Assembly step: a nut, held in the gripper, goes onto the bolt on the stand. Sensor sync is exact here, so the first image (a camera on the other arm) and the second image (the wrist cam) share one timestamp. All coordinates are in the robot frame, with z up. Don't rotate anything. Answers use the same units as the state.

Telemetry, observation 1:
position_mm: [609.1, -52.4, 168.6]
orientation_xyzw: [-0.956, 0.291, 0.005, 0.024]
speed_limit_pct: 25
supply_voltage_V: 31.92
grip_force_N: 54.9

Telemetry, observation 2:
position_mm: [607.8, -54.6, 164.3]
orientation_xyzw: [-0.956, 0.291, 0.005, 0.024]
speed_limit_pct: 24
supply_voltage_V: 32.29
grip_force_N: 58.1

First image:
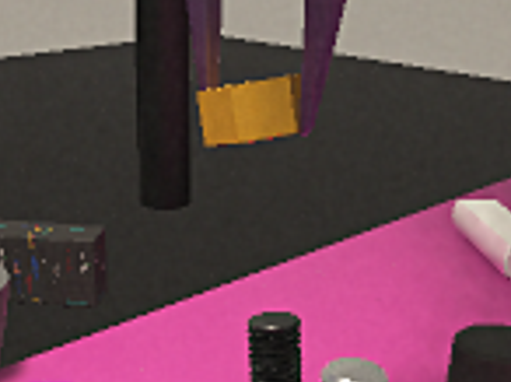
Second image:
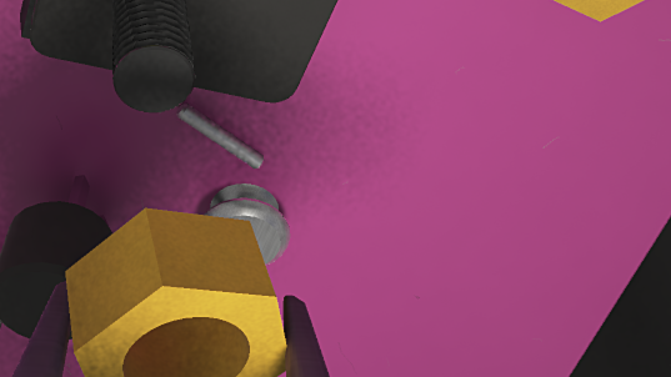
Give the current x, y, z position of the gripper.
[607.8, -54.6, 164.3]
